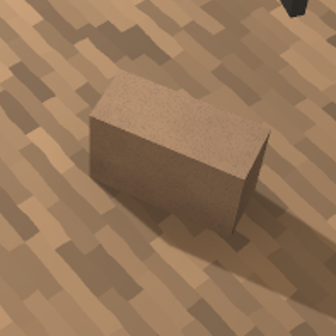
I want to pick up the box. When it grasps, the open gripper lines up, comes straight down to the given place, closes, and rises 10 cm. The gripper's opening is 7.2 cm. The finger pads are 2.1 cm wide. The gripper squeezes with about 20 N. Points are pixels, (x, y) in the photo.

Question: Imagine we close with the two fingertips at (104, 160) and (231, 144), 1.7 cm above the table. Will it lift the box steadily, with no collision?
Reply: No
